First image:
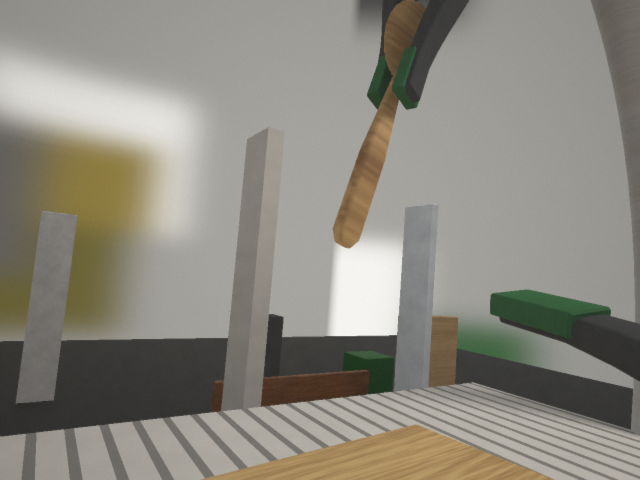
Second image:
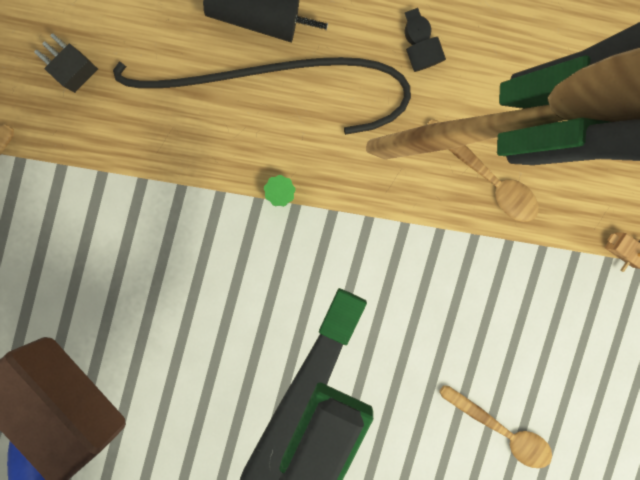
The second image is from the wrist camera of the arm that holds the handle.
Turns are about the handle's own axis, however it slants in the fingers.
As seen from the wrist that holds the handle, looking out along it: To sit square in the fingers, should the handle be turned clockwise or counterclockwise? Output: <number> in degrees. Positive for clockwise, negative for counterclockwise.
-16
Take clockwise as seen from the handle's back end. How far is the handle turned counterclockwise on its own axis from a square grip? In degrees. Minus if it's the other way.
-16
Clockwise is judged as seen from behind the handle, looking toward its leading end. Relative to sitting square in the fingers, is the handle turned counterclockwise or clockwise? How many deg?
16 deg clockwise
